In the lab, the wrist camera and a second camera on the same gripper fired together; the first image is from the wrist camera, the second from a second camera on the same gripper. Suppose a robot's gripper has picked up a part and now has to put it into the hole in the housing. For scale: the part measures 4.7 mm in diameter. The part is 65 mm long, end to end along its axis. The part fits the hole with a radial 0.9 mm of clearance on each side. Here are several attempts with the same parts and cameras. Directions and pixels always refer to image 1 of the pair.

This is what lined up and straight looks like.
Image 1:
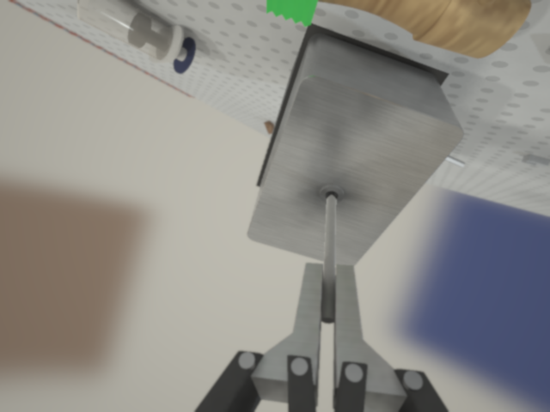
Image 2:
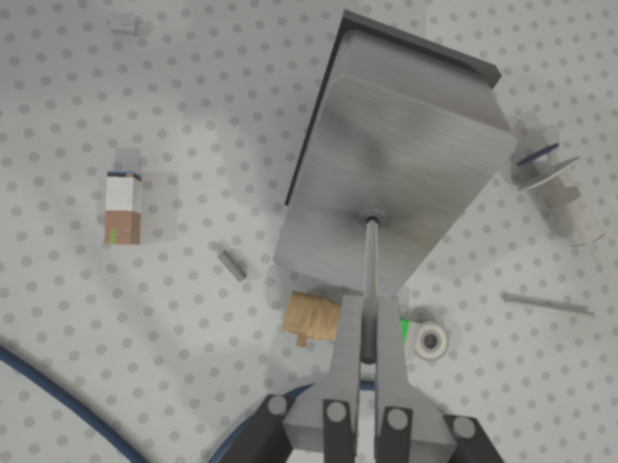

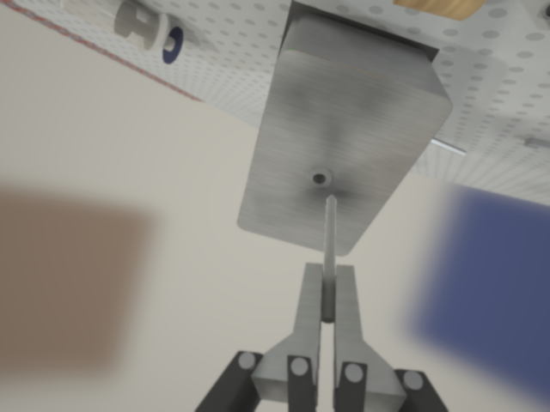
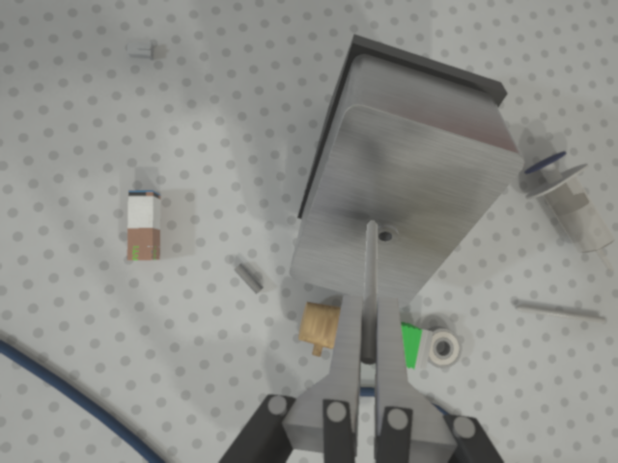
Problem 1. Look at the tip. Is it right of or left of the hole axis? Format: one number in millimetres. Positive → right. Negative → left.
6.3
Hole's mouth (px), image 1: [319, 178]
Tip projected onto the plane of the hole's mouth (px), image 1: [331, 194]
